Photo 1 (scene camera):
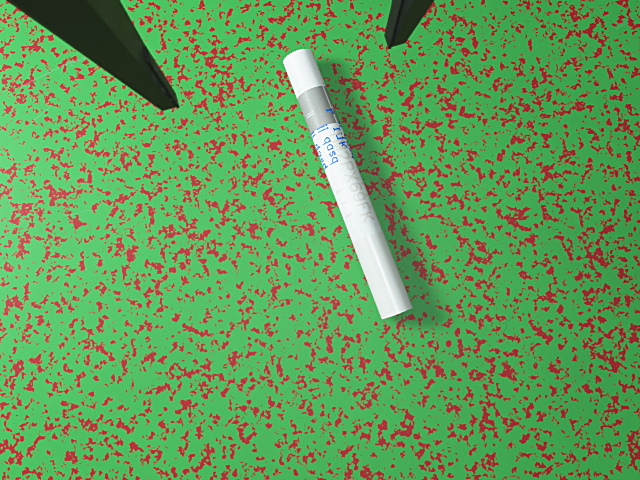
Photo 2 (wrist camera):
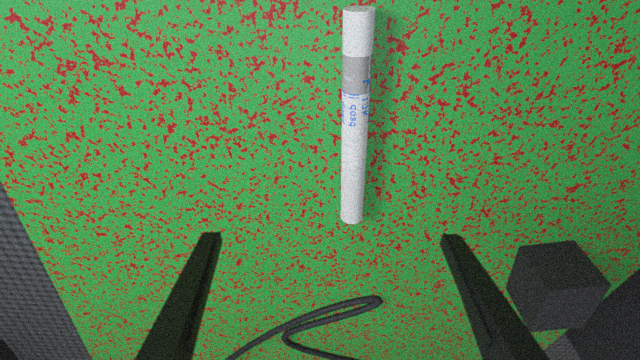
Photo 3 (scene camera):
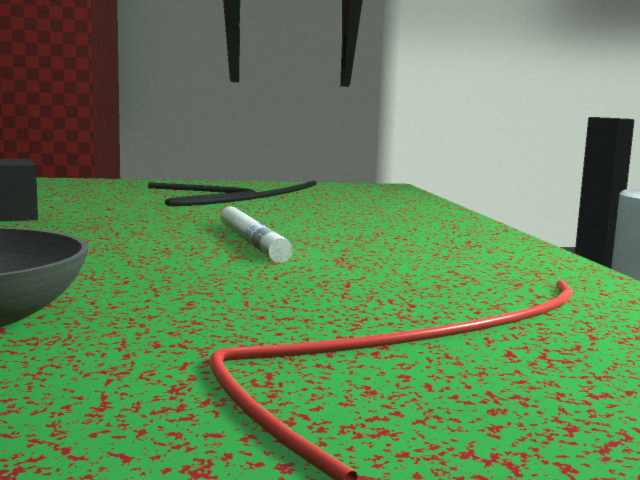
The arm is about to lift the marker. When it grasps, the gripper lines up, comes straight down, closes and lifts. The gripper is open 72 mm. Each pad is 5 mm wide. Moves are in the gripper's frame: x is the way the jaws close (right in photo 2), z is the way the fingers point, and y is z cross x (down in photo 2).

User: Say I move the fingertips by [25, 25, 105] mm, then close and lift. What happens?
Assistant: It's held firmly, and lifts cleanly.

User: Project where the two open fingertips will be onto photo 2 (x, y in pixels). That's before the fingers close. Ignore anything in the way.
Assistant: [302, 139] and [416, 142]
